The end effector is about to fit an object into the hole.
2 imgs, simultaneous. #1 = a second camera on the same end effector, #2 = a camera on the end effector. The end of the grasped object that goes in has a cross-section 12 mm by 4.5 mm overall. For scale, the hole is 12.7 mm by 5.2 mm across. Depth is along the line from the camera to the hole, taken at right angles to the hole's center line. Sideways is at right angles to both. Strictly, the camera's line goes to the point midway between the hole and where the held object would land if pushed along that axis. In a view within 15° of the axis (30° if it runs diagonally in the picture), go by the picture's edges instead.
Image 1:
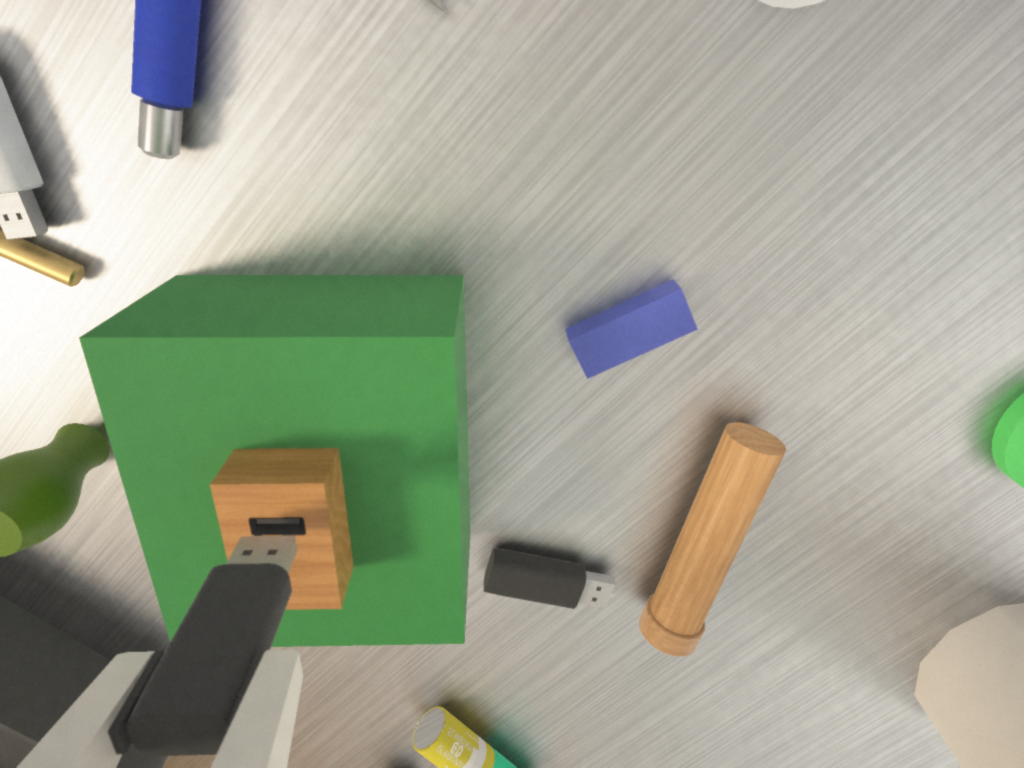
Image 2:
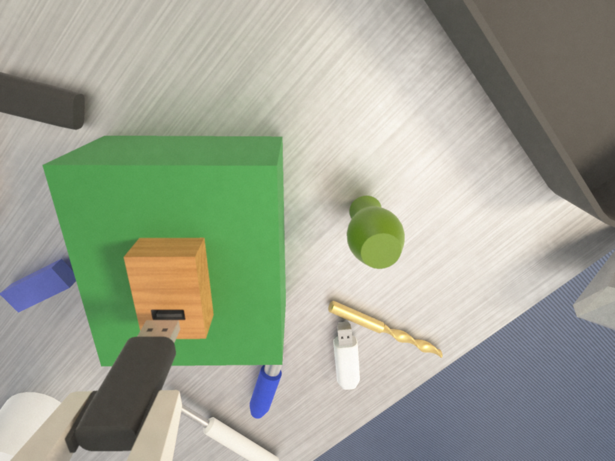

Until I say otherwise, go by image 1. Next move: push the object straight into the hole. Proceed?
Yes. It's lined up and straight, so slide it straight in.

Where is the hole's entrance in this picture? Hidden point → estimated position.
[277, 526]

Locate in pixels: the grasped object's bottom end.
[269, 543]

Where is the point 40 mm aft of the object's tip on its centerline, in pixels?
[196, 700]

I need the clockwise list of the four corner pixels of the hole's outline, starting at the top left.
[247, 517], [303, 517], [306, 535], [251, 535]

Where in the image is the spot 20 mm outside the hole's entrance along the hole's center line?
[247, 588]

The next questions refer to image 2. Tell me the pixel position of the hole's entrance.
[168, 314]

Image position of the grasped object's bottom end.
[163, 324]

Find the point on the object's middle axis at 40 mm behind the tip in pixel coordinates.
[117, 418]

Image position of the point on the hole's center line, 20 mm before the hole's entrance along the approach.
[150, 352]

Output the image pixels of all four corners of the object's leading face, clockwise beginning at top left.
[146, 319], [178, 319], [180, 329], [148, 329]

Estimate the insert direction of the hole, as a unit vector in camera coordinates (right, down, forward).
[-0.02, -0.43, 0.90]

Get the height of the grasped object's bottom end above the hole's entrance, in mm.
5.8 mm

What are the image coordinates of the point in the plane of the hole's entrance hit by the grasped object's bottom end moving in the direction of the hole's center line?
[168, 314]

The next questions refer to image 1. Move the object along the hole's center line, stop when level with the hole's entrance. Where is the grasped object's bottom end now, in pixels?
[277, 526]
